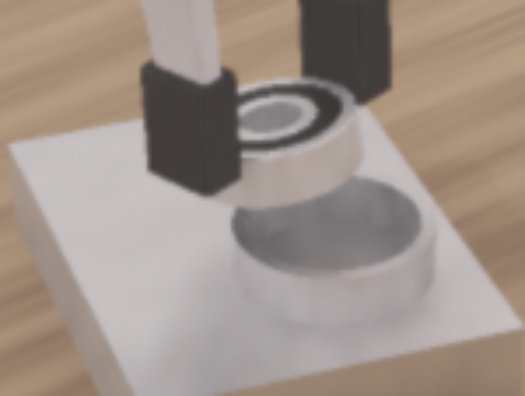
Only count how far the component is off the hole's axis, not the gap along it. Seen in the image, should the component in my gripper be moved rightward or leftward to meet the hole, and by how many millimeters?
Rightward, 9.0 mm
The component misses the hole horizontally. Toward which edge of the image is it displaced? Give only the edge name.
left
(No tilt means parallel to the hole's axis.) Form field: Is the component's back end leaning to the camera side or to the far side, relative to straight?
The back end leans 4.2° to the far side.
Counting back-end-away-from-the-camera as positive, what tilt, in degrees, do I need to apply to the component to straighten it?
-4.2 degrees
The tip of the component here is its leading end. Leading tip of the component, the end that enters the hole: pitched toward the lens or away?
Toward the lens
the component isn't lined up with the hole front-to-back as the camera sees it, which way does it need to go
forward, toward the camera
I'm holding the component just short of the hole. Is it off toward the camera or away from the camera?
It's off away from the camera.
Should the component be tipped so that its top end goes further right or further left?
right
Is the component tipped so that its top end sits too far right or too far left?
left
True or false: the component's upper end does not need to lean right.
false
